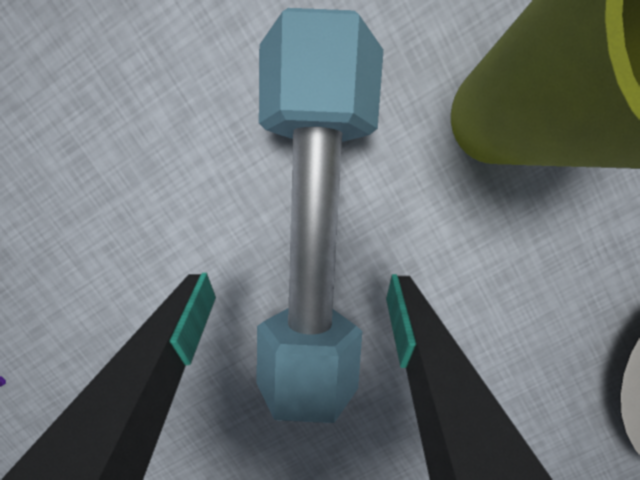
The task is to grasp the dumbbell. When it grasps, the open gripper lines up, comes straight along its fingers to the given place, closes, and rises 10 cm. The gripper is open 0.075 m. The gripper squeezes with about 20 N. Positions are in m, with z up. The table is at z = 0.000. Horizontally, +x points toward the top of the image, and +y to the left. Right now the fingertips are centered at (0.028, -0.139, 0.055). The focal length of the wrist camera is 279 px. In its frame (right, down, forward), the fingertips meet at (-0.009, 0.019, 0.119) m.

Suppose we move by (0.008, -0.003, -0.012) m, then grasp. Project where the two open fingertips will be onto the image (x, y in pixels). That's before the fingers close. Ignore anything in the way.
(227, 261) and (389, 262)

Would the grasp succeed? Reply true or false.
false

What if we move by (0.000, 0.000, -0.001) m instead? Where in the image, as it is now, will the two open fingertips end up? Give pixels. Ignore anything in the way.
(213, 284) and (387, 285)

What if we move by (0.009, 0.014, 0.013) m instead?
(160, 272) and (360, 274)
